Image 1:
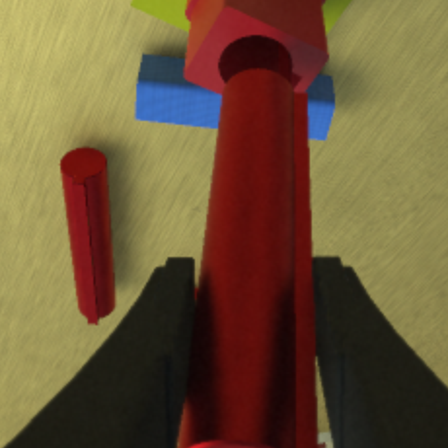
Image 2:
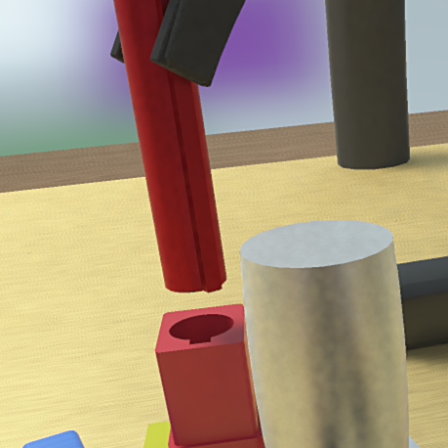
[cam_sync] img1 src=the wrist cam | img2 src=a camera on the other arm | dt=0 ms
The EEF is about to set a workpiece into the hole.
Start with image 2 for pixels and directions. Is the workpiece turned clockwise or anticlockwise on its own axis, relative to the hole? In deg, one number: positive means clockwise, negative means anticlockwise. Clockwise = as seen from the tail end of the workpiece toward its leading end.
-29
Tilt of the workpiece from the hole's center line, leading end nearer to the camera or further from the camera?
nearer
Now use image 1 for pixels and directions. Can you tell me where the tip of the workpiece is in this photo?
(258, 97)
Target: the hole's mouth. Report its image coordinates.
(255, 66)
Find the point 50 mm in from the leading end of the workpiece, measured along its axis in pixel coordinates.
(250, 240)
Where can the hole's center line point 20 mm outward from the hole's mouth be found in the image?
(255, 111)
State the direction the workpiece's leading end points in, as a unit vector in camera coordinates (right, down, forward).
[0.06, -0.63, 0.77]
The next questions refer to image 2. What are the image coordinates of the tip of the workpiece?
(196, 283)
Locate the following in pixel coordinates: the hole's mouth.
(201, 326)
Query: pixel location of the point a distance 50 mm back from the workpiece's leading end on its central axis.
(169, 118)
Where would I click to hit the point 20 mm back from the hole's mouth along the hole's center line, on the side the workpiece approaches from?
(191, 267)
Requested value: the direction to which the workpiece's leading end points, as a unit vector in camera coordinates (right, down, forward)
[0.07, 0.92, 0.38]
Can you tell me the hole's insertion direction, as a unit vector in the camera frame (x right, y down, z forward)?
[0.06, 0.90, 0.43]
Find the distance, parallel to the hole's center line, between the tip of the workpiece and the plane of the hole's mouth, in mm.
14.8 mm
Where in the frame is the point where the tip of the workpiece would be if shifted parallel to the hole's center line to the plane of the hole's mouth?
(204, 326)
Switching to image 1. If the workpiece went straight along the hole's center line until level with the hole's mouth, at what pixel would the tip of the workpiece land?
(258, 65)
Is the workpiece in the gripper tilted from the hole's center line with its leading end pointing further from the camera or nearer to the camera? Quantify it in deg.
further, 2 deg
